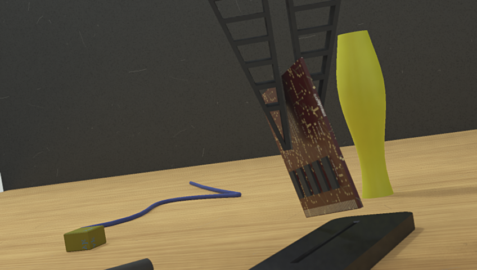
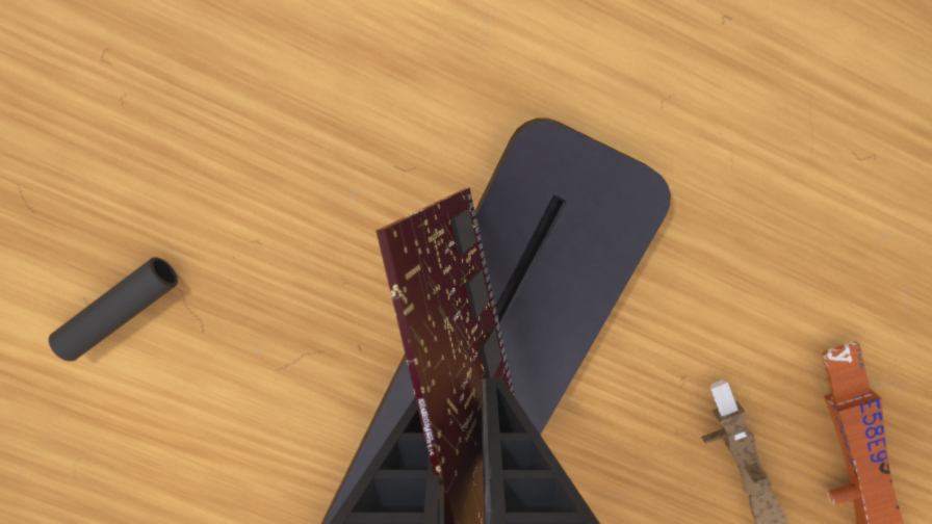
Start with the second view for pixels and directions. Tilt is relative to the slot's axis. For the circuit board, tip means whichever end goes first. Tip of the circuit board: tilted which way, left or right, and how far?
12° to the right
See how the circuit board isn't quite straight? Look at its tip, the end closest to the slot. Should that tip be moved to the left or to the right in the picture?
Left
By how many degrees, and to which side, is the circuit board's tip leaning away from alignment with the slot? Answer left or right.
12 degrees, right
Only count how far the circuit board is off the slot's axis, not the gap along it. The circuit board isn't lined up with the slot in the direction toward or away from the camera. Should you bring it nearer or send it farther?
Farther
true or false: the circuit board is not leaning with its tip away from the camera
false
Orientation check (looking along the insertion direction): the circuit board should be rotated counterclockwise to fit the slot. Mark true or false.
False
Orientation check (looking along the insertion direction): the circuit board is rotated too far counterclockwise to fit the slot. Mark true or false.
True
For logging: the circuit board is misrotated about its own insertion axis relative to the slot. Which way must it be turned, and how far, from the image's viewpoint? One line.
clockwise 39 degrees
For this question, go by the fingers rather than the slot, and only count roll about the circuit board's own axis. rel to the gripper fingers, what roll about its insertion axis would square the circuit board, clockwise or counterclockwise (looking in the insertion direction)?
clockwise
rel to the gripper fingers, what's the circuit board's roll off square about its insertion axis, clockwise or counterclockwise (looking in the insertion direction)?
counterclockwise
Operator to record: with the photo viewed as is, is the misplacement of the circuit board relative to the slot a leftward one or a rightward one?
Rightward
